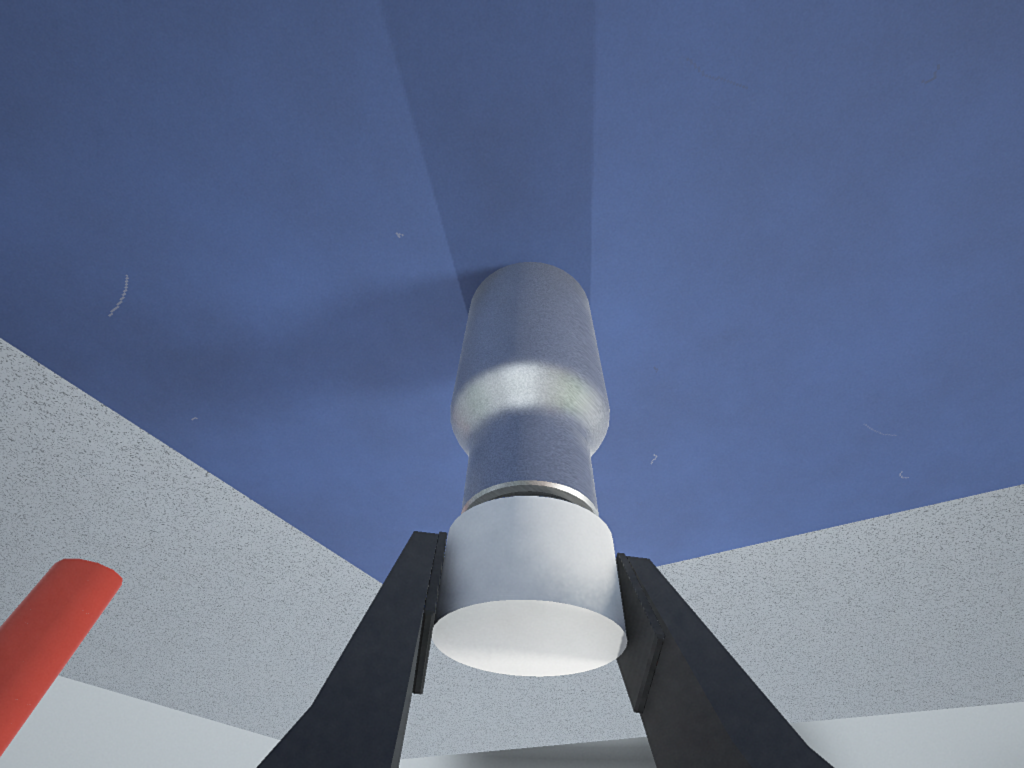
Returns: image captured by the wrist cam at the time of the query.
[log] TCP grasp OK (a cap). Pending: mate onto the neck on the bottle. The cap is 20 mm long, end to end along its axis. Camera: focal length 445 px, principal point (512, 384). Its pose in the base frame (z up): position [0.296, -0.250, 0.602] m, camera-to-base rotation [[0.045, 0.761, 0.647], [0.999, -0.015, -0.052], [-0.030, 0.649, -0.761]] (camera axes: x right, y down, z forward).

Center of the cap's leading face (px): (529, 544)
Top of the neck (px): (529, 525)
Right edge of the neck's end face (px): (596, 526)
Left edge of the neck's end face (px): (463, 524)
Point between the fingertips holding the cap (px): (527, 574)
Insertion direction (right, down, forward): [0.03, -0.65, 0.76]
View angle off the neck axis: 58°
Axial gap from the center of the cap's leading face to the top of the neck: 5 mm
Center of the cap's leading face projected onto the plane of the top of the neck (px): (529, 525)
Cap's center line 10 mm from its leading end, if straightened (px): (529, 589)
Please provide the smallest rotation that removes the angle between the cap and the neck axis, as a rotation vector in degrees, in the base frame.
[-1, 0, 0]
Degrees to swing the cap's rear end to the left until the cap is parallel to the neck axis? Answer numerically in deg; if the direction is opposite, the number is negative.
-1
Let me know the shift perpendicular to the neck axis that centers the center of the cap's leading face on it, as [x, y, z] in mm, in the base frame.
[0.0, 0.0, 0.0]
